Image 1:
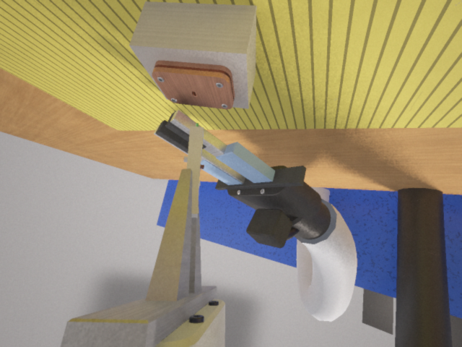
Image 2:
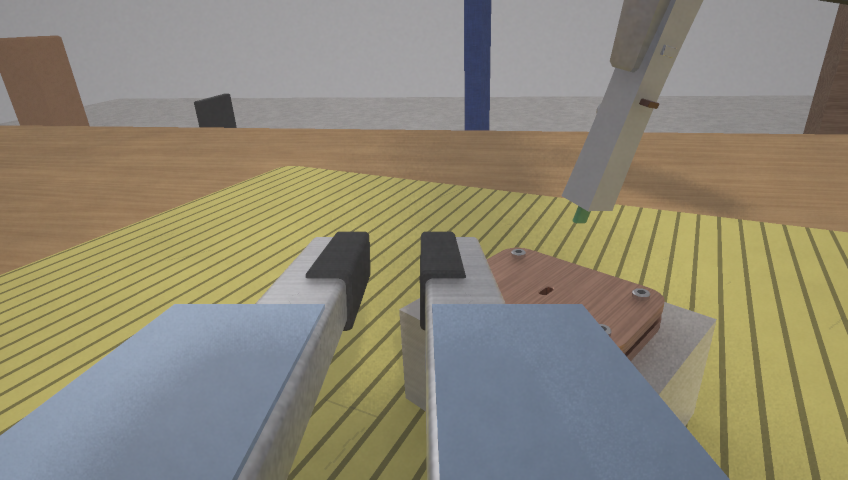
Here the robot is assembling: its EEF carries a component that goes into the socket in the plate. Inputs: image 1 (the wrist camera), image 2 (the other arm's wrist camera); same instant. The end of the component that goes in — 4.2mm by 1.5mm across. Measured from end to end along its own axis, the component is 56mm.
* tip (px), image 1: (197, 124)
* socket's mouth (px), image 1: (194, 94)
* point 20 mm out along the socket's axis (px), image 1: (186, 122)
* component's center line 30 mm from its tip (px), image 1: (193, 169)
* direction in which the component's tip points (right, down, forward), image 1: [0.00, -0.91, 0.42]
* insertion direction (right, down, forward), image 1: [0.19, -0.96, 0.22]
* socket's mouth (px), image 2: (546, 290)
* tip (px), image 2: (579, 221)
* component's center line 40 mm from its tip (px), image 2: (655, 37)
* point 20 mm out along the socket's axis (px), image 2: (551, 217)
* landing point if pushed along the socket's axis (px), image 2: (571, 300)
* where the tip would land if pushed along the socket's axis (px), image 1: (204, 95)
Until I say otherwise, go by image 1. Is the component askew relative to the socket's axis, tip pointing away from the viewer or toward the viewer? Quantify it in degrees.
away, 15°
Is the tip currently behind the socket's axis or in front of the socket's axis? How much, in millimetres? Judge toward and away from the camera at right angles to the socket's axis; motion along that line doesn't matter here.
in front, 2.7 mm
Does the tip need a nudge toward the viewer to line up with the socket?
no
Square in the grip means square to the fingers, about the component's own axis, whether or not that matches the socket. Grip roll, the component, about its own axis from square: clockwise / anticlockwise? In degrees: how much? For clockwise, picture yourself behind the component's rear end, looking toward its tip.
clockwise, 13°
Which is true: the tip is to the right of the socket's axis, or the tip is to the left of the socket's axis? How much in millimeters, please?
right, 6.6 mm
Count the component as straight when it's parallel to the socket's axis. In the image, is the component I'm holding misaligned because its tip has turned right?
No
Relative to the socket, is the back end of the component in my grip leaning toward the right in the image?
Yes
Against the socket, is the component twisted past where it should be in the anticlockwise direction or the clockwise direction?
clockwise
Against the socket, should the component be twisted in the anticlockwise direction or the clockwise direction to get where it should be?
anticlockwise
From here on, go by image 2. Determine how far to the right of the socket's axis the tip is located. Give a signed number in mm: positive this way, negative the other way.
6.2
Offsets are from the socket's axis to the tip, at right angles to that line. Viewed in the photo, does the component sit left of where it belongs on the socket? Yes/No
No
